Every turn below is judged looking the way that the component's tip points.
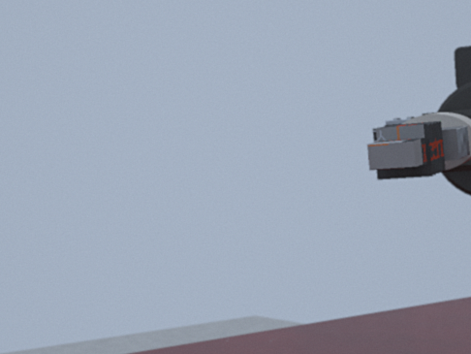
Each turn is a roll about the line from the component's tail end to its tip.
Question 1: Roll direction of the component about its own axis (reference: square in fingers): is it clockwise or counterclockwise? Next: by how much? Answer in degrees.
0°
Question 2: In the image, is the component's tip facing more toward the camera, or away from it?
Toward
